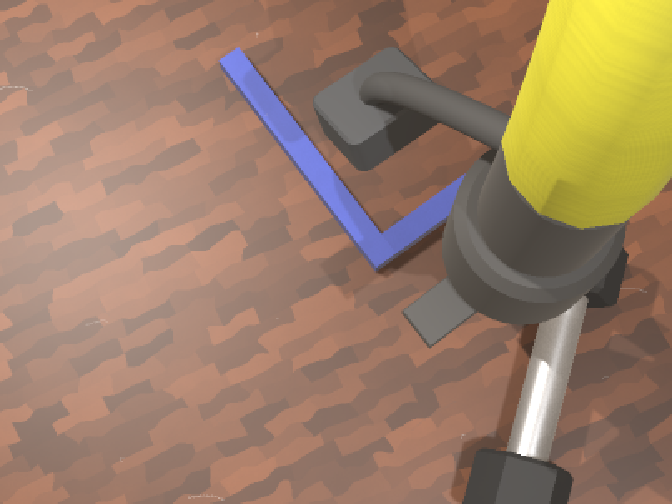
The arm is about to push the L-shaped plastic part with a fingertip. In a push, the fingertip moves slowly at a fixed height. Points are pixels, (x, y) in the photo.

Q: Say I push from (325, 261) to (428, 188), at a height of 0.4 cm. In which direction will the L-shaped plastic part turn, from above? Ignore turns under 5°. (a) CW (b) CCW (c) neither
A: b
